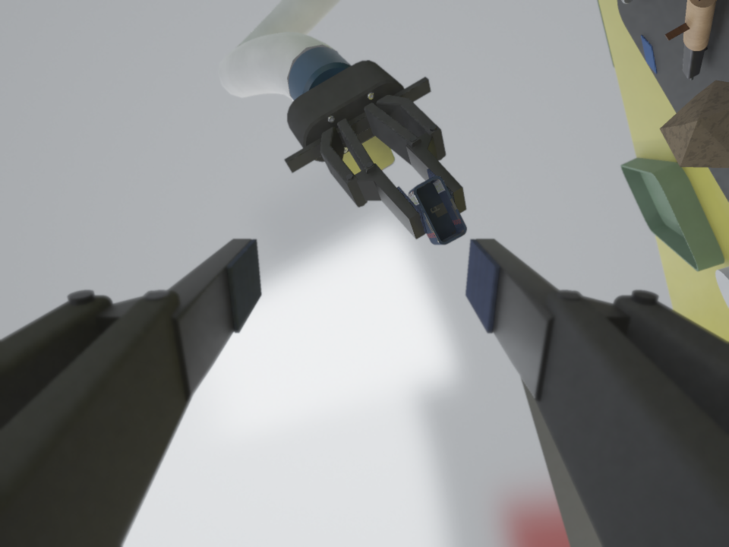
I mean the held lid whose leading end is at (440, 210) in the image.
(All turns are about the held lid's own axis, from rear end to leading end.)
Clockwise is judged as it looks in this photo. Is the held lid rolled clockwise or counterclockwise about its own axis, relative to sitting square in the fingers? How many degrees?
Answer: clockwise, 3 degrees
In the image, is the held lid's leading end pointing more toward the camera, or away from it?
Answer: toward
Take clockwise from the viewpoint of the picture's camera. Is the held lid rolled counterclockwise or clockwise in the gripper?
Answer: clockwise
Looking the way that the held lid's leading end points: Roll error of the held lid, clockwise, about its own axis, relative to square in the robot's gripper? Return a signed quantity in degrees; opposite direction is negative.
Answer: -3
